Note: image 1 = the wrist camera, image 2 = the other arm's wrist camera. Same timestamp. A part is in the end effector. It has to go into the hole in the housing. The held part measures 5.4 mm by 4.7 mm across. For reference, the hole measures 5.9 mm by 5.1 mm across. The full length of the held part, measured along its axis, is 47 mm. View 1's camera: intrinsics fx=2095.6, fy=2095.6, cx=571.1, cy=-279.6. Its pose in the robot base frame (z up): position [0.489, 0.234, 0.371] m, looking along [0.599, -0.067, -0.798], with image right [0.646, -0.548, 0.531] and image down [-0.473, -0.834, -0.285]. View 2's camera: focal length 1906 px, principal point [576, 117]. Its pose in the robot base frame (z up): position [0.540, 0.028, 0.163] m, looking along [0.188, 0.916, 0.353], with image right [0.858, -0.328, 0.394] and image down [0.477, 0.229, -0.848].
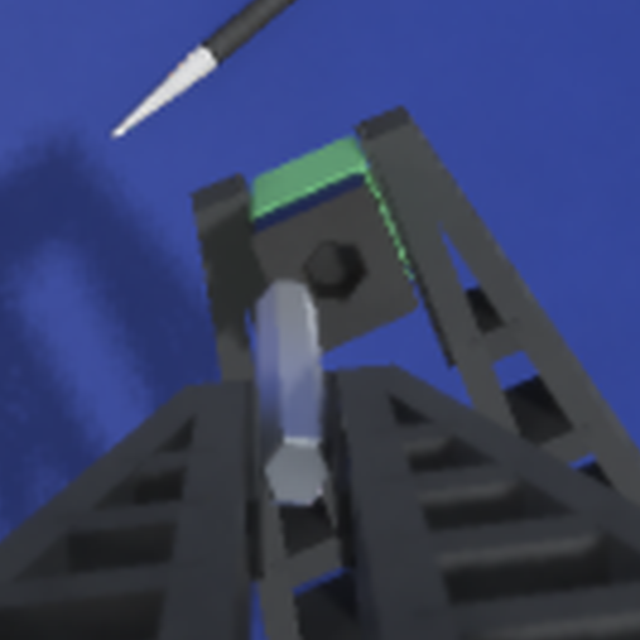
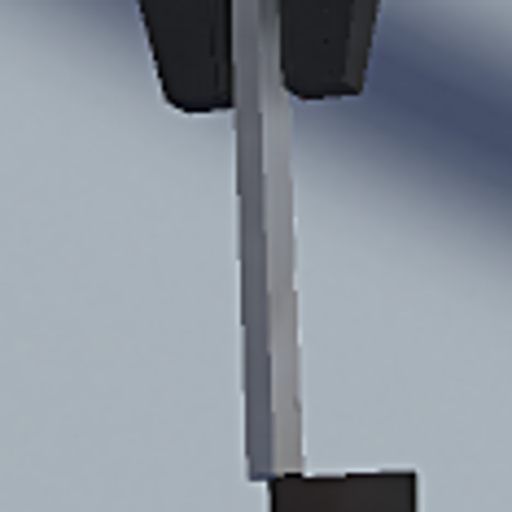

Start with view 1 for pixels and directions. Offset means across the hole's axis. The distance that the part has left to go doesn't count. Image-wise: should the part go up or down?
Up

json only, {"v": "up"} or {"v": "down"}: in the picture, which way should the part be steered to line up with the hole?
{"v": "up"}

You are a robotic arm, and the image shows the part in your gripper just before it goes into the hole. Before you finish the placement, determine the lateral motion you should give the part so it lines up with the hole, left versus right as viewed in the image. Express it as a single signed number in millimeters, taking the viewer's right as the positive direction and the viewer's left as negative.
+5 mm

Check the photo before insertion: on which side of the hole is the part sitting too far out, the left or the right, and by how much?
The left, 5 mm
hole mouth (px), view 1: [335, 272]
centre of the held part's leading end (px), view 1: [285, 306]
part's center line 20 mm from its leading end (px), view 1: [289, 366]
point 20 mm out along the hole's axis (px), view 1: [344, 329]
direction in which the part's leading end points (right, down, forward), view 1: [-0.15, 0.02, 0.99]
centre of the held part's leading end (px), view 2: [276, 479]
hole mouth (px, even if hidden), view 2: [340, 477]
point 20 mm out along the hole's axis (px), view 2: [330, 246]
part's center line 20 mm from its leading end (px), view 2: [267, 246]
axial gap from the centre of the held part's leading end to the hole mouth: 0 mm
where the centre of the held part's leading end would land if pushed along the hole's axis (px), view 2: [276, 481]
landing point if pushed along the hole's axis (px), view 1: [285, 305]
